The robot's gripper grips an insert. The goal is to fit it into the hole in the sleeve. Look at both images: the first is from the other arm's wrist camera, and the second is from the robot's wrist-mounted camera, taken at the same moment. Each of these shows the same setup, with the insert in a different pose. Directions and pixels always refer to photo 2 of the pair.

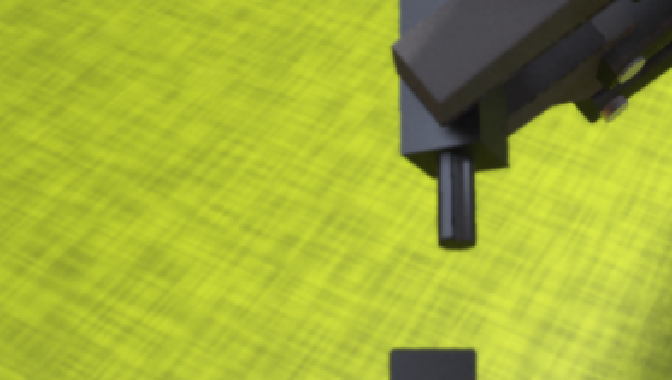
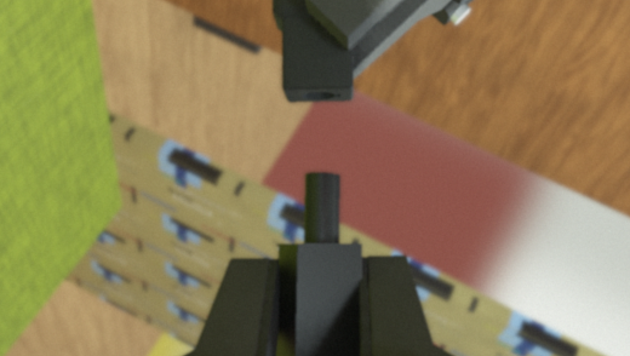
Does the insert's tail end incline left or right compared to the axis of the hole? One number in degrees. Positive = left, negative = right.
2
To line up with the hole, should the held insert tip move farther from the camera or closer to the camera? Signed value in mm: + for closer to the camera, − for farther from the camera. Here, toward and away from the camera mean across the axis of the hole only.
-2.5
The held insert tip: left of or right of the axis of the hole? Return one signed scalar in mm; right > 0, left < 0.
0.0
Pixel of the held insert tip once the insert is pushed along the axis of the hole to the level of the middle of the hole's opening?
x=318, y=92

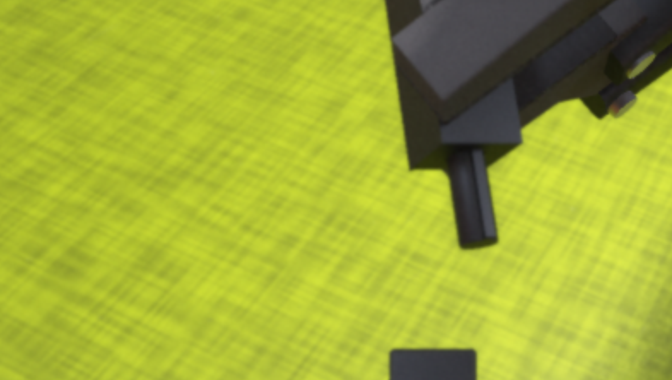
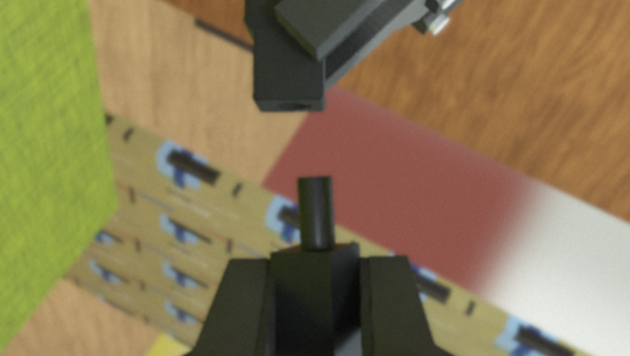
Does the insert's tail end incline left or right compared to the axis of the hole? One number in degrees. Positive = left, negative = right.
-3
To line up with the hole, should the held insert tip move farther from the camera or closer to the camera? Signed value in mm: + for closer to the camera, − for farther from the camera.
-5.2
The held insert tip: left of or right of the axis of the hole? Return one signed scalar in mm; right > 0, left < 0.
3.3
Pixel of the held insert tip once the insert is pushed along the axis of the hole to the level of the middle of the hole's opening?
x=311, y=99

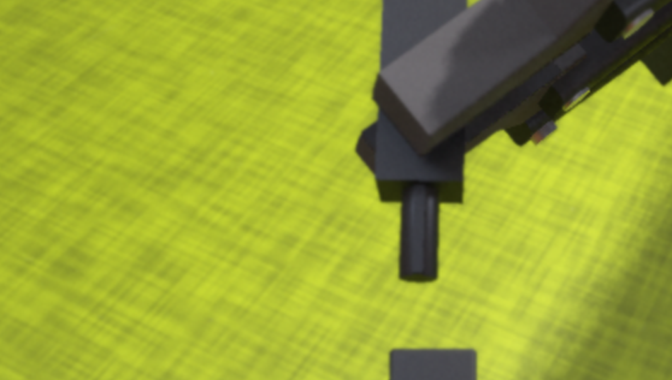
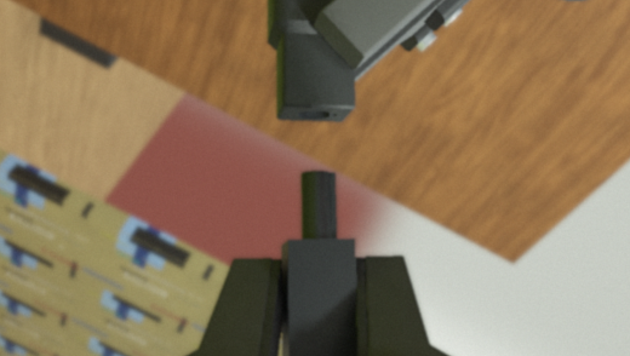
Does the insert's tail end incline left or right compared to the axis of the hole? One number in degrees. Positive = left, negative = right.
-1
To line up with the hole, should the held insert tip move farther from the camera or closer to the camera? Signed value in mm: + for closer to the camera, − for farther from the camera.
2.1
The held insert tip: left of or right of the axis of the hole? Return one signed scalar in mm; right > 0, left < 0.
0.0
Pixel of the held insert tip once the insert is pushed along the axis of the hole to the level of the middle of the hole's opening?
x=315, y=118

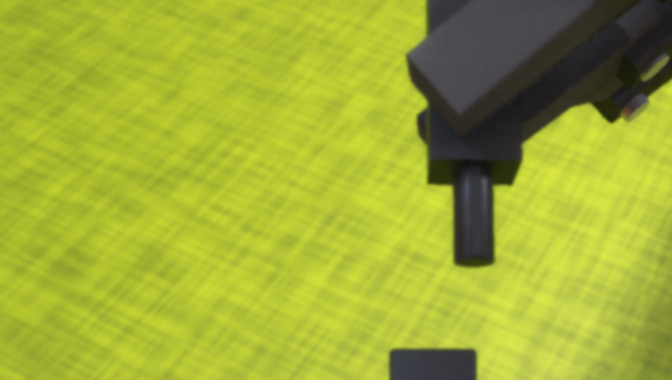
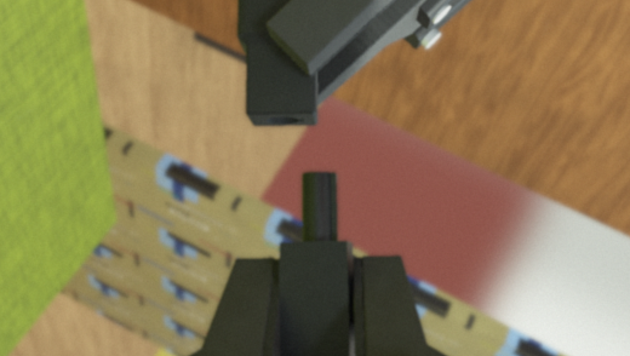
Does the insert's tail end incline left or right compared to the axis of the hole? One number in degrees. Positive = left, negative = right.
0
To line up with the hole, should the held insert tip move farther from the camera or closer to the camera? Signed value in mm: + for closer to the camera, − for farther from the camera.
-4.8
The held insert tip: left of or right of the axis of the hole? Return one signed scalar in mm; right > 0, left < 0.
5.3
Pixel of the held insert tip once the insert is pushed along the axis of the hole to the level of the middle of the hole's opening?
x=316, y=113

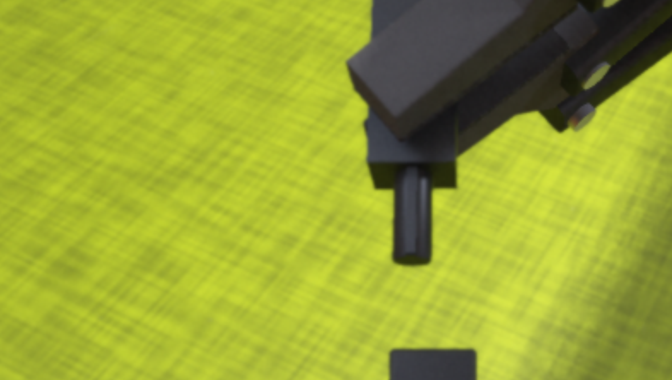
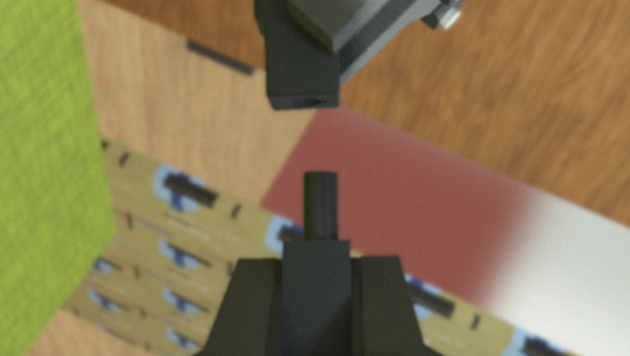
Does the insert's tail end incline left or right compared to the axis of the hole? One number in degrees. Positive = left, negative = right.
2
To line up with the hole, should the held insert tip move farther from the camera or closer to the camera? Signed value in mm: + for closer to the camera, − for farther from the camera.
2.6
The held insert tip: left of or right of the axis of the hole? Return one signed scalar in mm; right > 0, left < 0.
1.5
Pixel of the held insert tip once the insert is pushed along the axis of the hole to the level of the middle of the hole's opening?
x=314, y=106

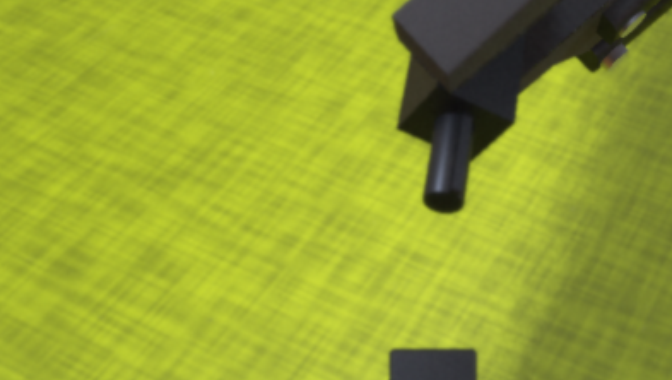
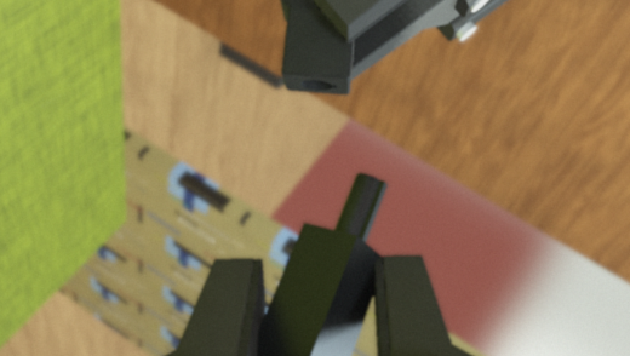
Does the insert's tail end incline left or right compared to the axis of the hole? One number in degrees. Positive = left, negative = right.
17
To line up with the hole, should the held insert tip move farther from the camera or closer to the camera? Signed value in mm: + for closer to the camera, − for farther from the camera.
-1.4
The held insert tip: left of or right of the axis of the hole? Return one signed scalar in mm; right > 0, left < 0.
9.8
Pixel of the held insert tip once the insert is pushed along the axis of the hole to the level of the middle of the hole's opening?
x=376, y=87
